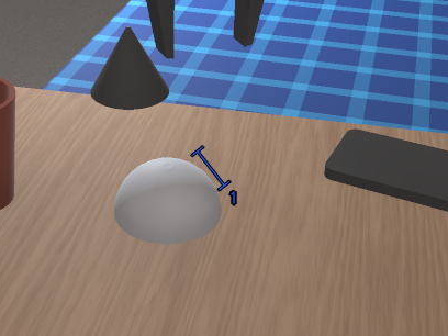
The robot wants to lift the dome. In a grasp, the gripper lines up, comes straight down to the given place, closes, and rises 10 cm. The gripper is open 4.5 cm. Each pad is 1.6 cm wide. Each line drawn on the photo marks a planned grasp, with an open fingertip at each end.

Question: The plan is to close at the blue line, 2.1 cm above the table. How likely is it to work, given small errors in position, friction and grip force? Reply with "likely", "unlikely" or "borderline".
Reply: unlikely
